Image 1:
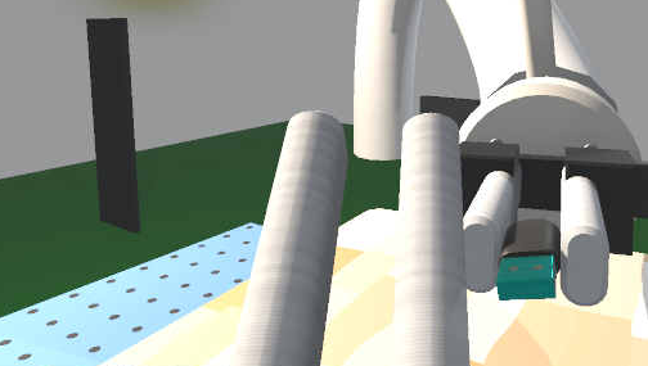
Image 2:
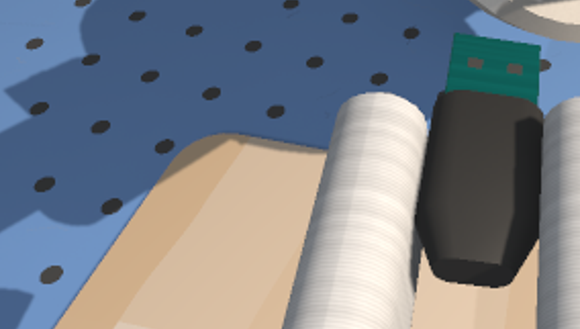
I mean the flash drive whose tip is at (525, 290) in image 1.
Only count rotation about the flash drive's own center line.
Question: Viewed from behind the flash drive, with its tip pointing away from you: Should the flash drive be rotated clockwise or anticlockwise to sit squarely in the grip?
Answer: Anticlockwise
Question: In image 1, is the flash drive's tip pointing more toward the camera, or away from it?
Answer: Toward
